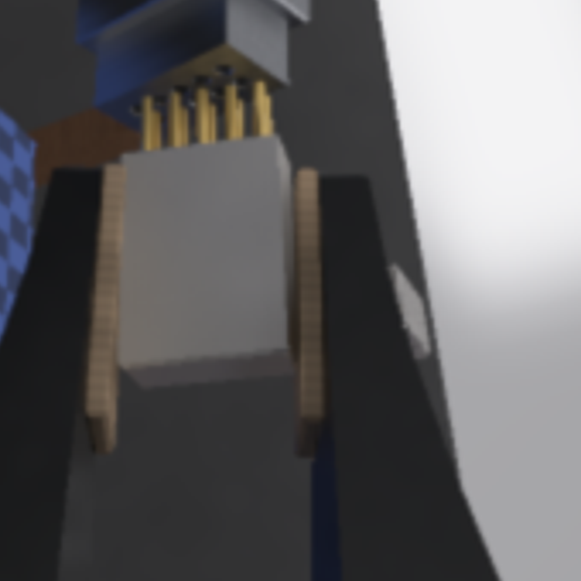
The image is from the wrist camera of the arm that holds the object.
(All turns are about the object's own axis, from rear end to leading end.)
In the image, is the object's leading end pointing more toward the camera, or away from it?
Away
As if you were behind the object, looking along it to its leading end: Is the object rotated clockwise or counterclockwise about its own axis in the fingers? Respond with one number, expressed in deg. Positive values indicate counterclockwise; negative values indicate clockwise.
14
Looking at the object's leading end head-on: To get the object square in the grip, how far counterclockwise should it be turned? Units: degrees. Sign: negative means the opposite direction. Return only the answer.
14
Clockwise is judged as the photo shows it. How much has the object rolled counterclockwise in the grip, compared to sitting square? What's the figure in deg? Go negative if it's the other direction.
14
